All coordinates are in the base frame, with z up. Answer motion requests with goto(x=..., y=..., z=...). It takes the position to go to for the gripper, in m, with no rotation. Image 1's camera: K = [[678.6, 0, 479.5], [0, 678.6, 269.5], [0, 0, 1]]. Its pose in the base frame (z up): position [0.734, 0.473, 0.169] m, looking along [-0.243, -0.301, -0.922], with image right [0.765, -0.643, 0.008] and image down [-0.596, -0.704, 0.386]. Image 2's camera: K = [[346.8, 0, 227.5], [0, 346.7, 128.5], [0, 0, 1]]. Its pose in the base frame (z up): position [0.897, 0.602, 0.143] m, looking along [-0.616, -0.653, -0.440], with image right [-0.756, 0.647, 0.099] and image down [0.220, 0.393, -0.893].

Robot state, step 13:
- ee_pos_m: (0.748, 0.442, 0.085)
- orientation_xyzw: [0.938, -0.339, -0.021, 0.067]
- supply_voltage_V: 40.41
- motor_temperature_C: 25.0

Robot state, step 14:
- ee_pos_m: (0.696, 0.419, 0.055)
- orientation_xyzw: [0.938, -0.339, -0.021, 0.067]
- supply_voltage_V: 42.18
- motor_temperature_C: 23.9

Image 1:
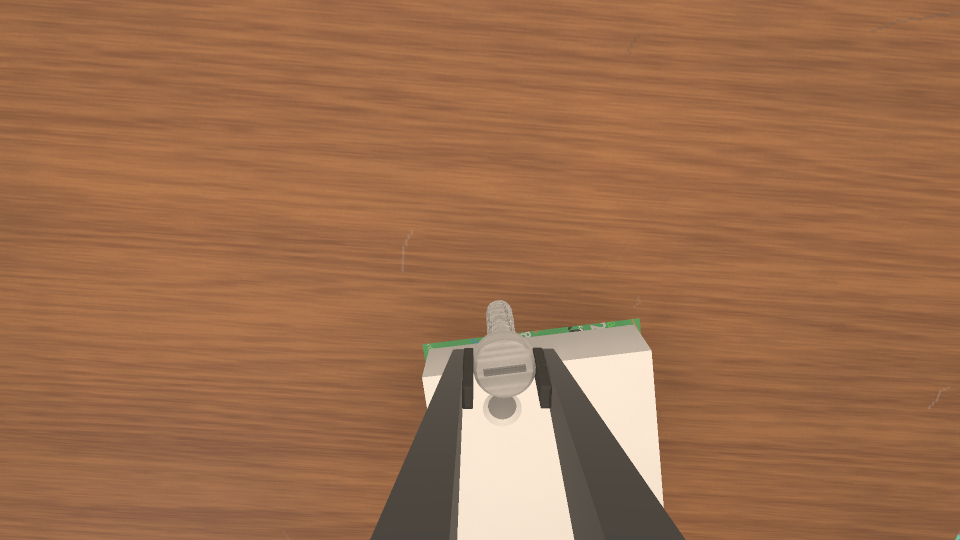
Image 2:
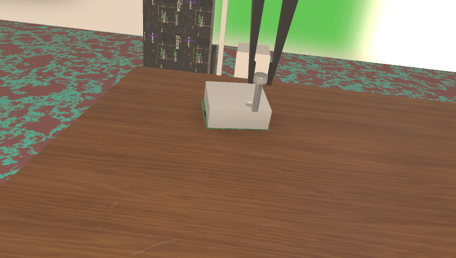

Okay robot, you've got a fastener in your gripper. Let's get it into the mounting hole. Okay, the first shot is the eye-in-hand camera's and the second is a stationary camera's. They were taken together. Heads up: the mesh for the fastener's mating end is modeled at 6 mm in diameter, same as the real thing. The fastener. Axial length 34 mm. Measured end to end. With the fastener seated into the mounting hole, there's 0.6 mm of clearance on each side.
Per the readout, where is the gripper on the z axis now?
0.055 m
